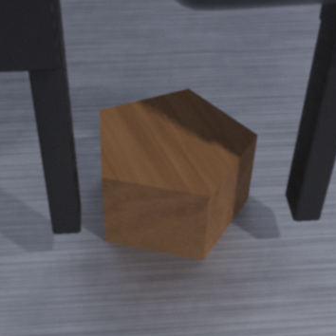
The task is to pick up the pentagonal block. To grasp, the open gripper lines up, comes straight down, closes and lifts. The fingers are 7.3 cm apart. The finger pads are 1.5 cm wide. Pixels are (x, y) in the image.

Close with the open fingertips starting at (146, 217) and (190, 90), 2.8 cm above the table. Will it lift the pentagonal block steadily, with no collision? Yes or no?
Yes
